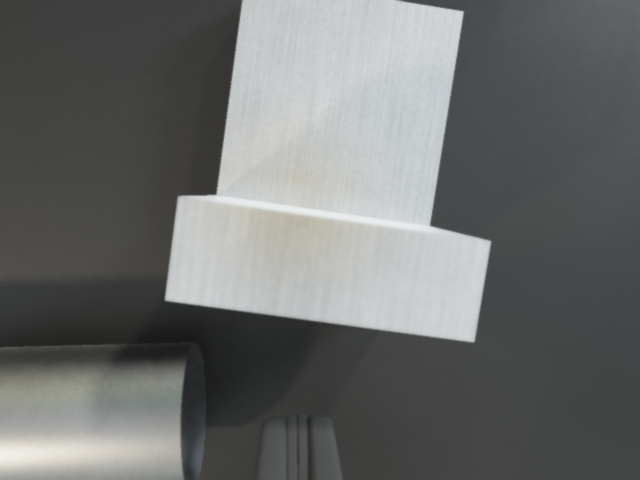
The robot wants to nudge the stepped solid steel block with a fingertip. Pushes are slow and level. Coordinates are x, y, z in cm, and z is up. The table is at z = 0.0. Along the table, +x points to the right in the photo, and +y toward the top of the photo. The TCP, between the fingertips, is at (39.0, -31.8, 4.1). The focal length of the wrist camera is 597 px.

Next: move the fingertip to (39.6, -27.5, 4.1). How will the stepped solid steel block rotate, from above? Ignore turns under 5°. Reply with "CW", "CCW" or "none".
none
